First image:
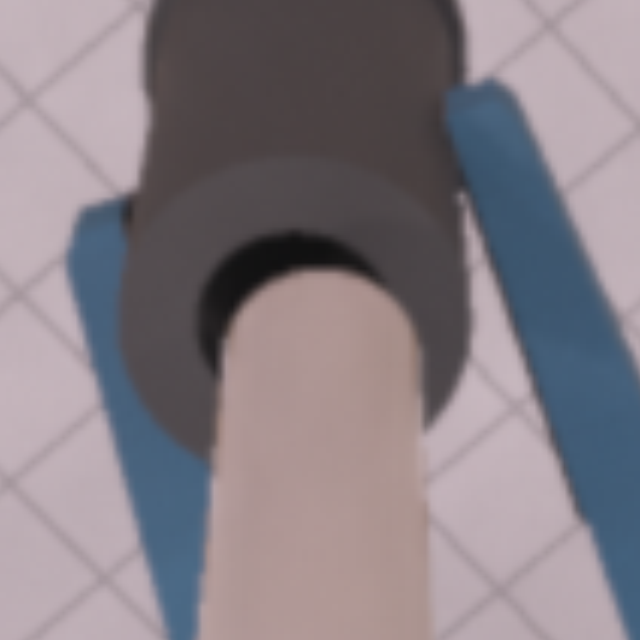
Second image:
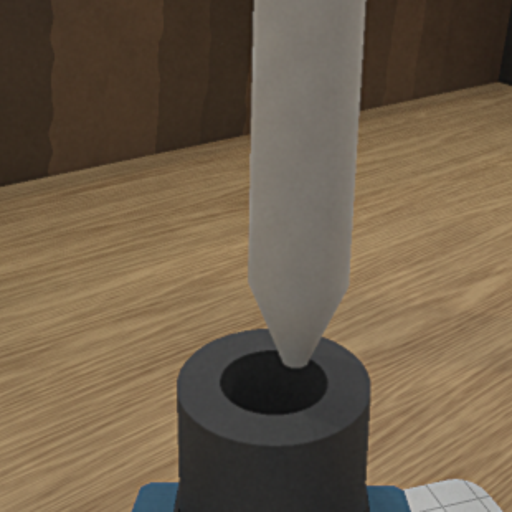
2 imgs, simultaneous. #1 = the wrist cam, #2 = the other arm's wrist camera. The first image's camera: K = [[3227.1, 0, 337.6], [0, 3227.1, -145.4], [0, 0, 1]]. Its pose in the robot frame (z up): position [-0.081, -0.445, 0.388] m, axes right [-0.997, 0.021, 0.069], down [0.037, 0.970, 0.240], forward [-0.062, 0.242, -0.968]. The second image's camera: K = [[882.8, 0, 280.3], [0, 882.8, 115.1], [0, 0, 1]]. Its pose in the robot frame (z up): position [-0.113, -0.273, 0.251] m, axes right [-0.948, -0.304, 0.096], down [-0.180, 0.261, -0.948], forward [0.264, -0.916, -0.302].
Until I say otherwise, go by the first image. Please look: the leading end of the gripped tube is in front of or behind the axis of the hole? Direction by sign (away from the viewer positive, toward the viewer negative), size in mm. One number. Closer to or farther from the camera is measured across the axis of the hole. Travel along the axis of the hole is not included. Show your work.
The first image: tip at (322, 298), hole at (295, 323)
The second image: tip at (295, 361), hole at (274, 380)
Let g be the gap along the axis, d the offset away from the first image's camera, and s the offset to the right in the first image
s ≈ 1.8 mm
In the first image it looks -1.6 mm out along the axis: 0.41 g + 0.91 d - 0.01 s = -1.6
In the second image it looks 2.4 mm out along the axis: 0.82 g - 0.54 d - 0.2 s = 2.4
Solving: g = 1.7 mm, d = -2.5 mm
Answer: -2.5
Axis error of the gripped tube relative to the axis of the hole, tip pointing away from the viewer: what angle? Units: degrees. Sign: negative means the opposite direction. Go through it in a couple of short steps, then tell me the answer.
If it were straight, the gripped tube would be seen about 24° from end-on
It's seen about 21° from end-on
Its tail end leans 24 - 21 = 3° toward the viewer, so its tip points away from the viewer
Answer: 3
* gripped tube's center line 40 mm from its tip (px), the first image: (317, 572)
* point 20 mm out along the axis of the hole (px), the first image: (289, 460)
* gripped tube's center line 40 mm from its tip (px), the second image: (308, 42)
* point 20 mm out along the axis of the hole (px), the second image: (276, 232)
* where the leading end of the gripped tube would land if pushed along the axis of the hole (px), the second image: (294, 372)
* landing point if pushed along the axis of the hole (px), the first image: (323, 288)
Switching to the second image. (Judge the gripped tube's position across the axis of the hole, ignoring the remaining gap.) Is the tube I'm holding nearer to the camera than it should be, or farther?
It's farther than it should be.
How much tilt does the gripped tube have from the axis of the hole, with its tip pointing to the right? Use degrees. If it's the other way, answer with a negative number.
-1
